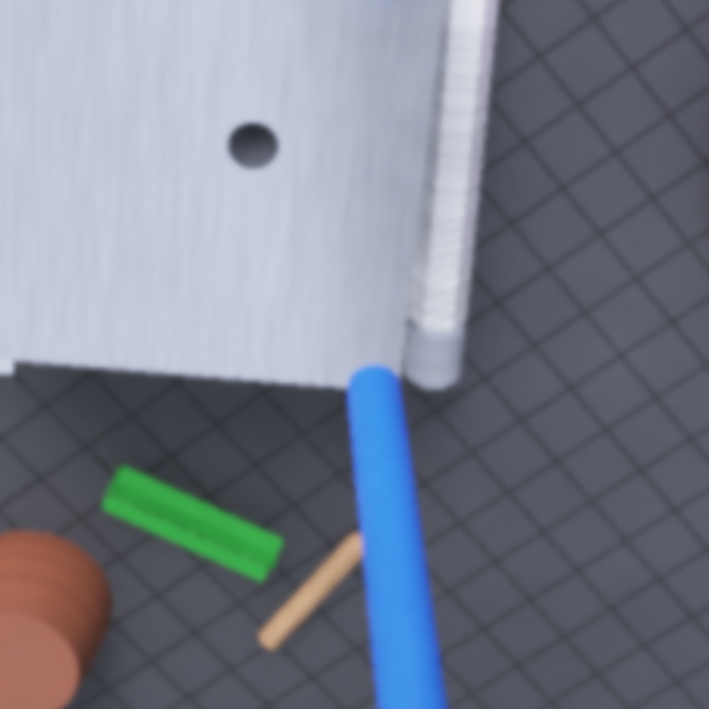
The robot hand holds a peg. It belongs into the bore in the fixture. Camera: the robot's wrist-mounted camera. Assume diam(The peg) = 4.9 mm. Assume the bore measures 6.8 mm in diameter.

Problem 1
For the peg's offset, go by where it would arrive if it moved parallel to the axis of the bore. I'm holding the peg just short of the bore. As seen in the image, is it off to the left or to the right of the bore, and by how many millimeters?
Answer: To the right, 15 mm
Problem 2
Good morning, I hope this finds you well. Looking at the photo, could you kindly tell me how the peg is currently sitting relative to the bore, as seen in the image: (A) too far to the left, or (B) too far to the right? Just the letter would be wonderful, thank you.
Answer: B
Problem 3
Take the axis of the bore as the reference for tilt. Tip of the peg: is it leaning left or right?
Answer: Left.
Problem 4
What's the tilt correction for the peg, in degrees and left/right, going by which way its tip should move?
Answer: 5° right
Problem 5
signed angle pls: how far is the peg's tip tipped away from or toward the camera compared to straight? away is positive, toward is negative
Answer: -4°
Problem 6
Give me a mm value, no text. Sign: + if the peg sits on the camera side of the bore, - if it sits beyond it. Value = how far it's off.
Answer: 4
